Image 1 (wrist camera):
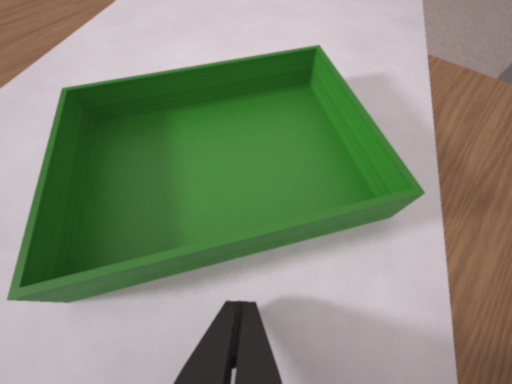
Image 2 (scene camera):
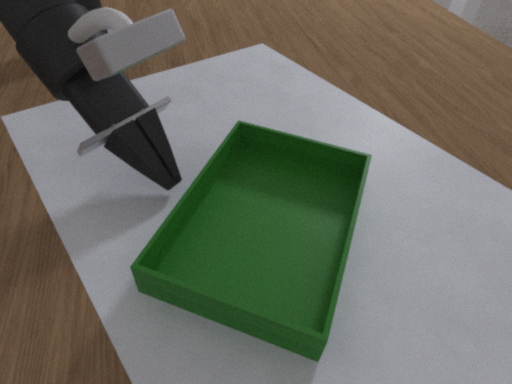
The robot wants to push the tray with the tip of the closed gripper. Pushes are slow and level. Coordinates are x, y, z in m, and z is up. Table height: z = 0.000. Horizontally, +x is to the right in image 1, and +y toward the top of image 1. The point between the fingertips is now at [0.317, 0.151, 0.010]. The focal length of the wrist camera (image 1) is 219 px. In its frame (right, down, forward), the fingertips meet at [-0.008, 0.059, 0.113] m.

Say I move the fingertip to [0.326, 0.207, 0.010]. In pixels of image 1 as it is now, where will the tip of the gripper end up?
[257, 208]

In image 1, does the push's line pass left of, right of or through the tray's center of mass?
Right of it

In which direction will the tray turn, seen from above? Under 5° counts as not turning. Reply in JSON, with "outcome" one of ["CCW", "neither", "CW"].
{"outcome": "CCW"}
